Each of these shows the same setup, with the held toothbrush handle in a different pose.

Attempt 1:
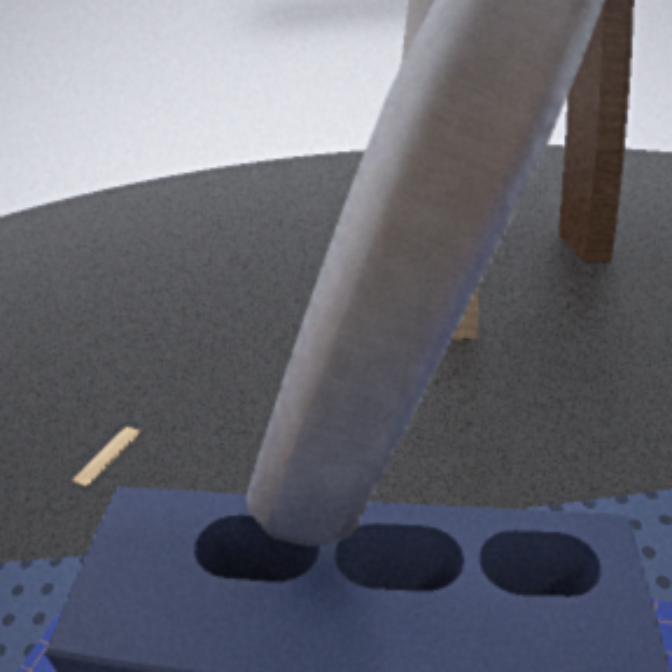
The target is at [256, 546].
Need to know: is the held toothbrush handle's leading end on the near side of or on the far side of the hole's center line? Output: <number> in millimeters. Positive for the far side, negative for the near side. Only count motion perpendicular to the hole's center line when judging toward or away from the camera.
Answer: -1.6
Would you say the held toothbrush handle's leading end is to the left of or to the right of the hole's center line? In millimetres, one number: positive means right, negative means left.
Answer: 6.1
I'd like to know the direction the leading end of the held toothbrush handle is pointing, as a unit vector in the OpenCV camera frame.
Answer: [-0.34, 0.70, 0.63]

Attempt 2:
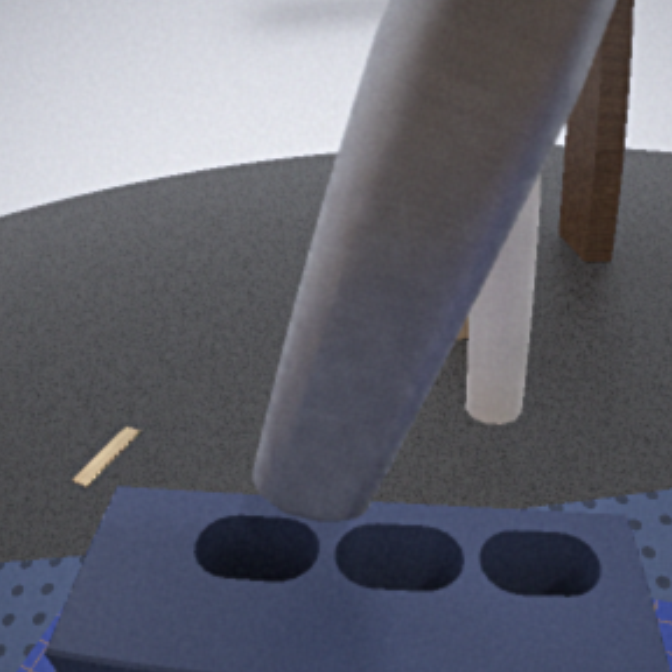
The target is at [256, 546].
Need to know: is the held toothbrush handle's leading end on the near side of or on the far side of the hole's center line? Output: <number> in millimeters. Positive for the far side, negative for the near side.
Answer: -2.6
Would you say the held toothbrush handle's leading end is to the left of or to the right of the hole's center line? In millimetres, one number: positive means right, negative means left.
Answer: 8.1
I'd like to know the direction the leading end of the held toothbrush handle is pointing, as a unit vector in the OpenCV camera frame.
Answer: [-0.28, 0.59, 0.76]

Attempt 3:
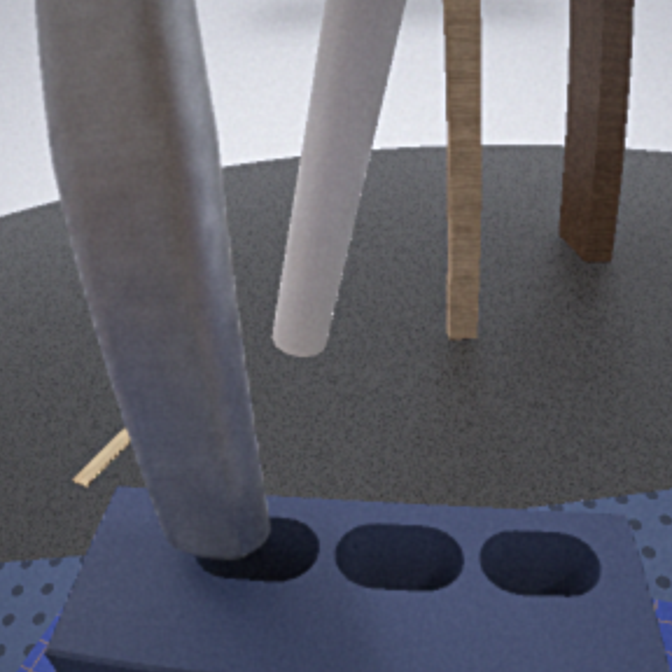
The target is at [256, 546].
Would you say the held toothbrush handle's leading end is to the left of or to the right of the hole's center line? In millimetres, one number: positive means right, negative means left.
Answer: -5.2
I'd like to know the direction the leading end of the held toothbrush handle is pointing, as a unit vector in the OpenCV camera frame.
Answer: [-0.01, 0.68, 0.73]

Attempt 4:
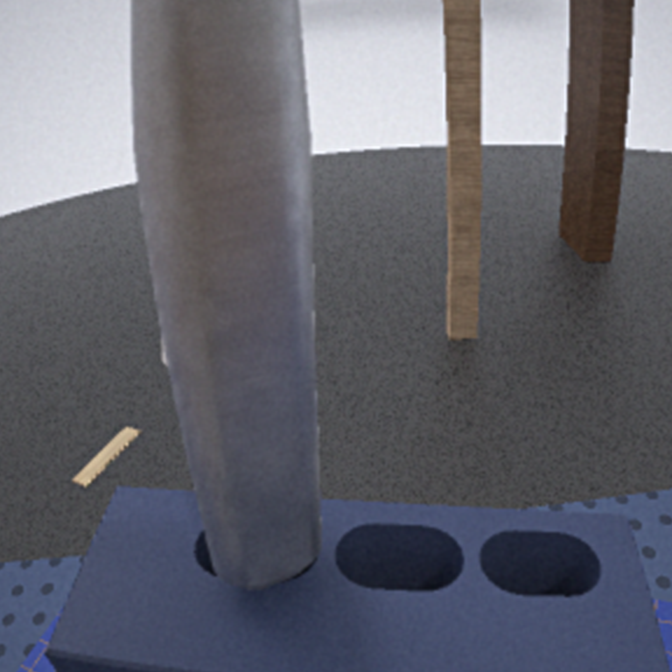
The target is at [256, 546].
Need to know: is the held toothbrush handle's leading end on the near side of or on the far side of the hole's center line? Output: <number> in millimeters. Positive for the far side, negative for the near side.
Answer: -5.0
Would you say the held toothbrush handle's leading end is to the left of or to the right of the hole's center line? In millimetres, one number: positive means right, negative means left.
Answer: 1.5
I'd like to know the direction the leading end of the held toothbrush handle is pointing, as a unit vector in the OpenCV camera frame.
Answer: [-0.02, 0.73, 0.69]

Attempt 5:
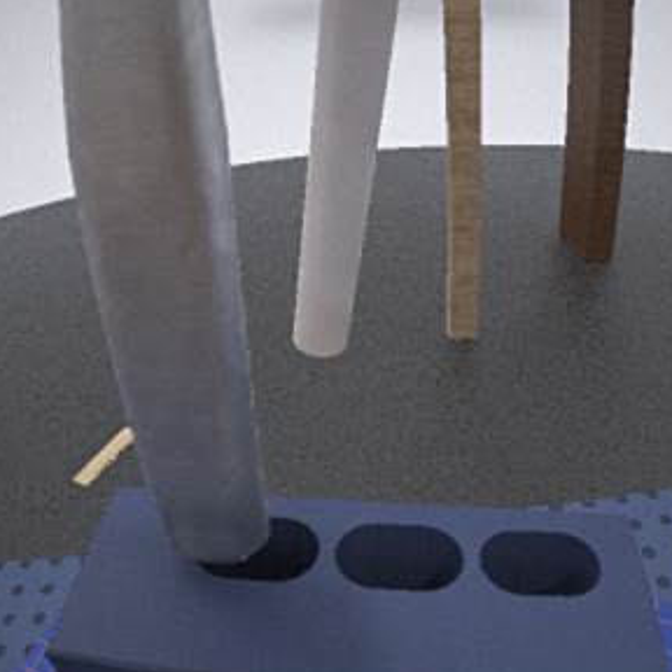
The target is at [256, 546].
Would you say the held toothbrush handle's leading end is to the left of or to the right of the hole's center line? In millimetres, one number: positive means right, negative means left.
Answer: -5.4
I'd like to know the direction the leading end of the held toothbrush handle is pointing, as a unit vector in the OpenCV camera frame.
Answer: [-0.01, 0.72, 0.69]

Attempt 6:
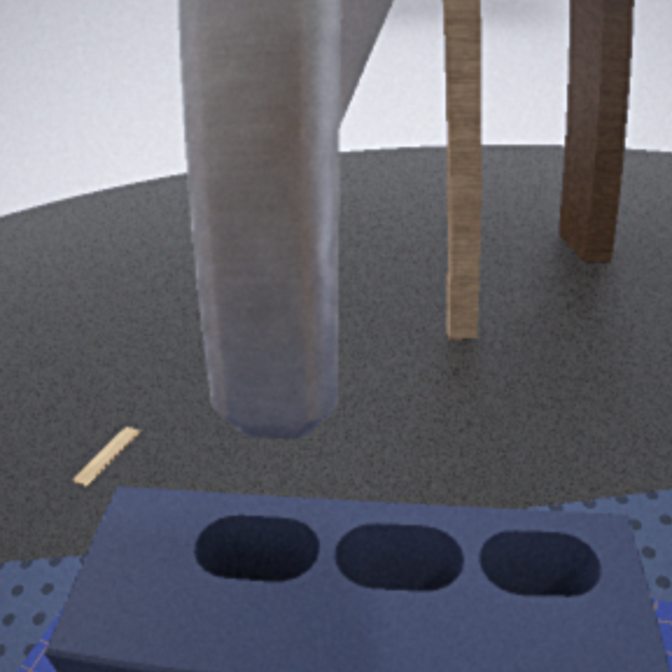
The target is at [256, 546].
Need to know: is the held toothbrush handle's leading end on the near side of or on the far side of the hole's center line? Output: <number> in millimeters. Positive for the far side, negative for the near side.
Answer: 1.4
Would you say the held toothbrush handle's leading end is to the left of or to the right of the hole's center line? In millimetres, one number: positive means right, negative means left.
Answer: 5.0
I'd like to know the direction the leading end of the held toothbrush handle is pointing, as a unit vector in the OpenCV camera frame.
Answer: [-0.02, 0.78, 0.63]

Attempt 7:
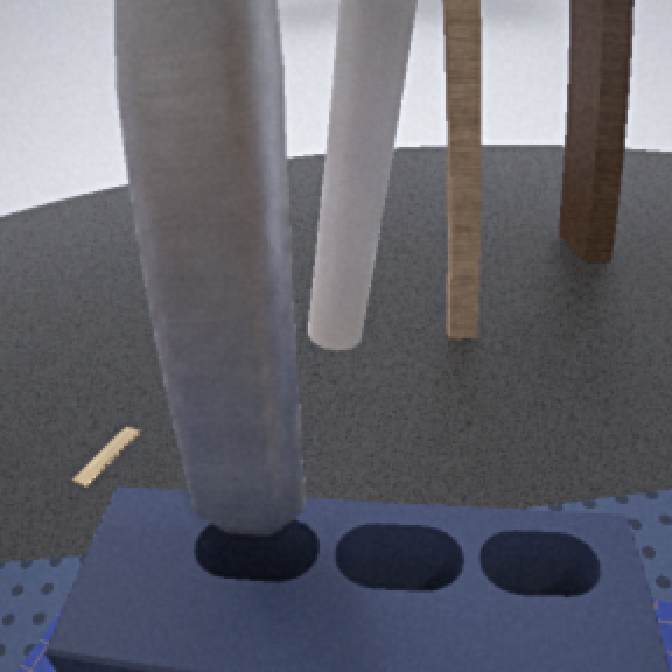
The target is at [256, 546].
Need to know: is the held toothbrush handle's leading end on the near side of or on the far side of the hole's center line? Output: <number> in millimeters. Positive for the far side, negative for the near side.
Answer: 0.0
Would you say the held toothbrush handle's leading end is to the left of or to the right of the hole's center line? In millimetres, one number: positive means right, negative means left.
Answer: 0.0
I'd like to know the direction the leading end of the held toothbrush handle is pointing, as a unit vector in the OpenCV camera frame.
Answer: [-0.01, 0.73, 0.69]

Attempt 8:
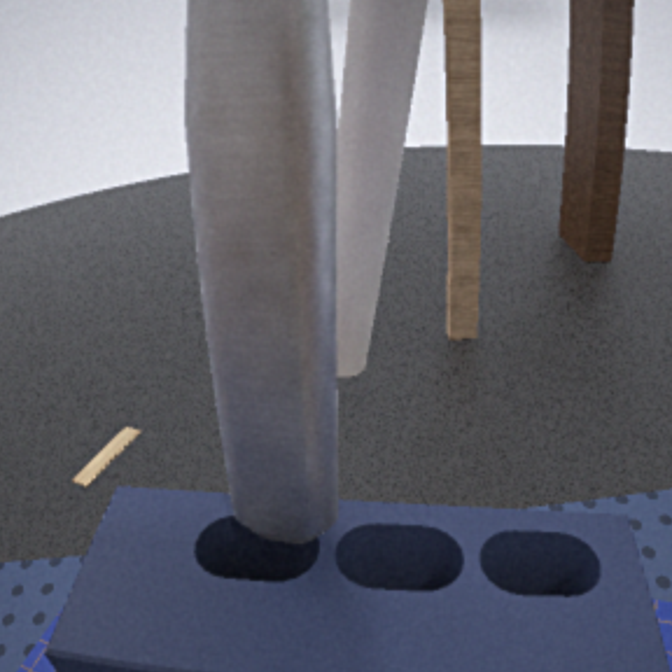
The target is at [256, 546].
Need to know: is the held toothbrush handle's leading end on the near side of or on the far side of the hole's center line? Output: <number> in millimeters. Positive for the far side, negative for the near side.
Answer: 2.4
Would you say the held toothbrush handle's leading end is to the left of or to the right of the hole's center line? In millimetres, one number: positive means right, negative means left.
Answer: 5.1
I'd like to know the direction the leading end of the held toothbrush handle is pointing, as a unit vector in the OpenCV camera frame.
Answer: [-0.02, 0.76, 0.65]
